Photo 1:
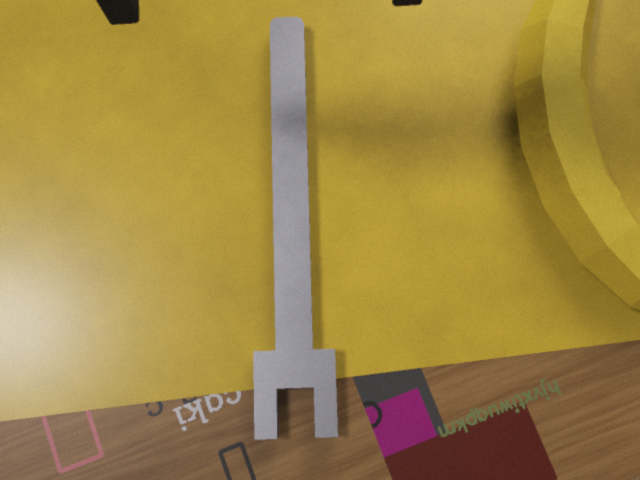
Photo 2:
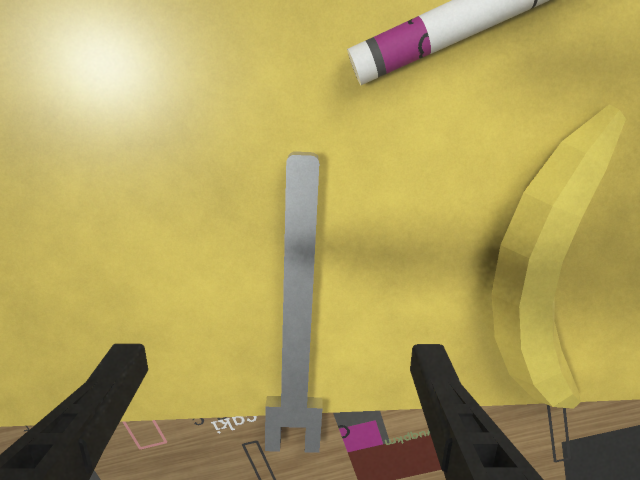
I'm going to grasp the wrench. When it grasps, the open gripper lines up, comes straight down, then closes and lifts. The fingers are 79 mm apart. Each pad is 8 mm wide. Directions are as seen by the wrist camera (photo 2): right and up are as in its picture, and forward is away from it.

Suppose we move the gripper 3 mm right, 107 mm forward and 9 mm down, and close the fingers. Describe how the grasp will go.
It's held firmly, and lifts cleanly.

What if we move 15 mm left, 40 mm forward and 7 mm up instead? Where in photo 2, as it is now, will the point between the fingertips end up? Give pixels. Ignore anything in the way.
[252, 312]

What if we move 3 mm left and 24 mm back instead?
[257, 384]

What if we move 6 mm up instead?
[279, 337]

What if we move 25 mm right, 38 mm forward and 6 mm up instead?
[351, 315]
